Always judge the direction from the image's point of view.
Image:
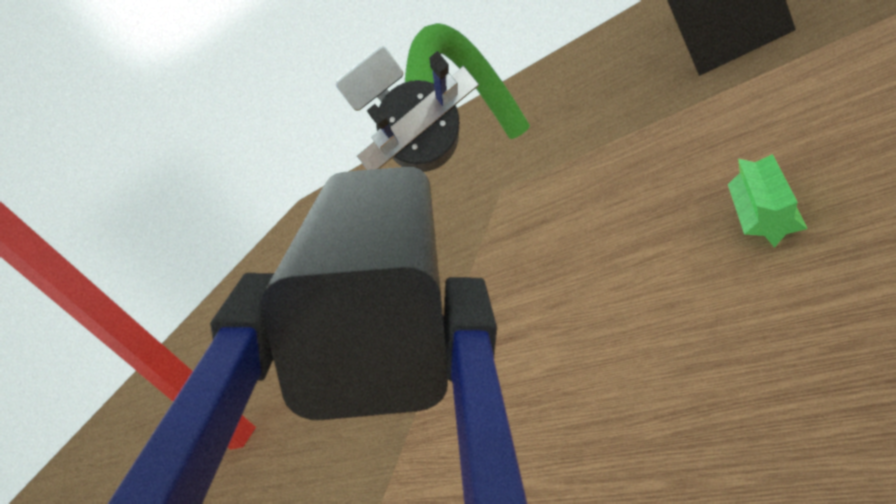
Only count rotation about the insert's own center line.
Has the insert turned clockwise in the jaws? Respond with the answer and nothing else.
no
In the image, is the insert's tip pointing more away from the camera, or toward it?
away
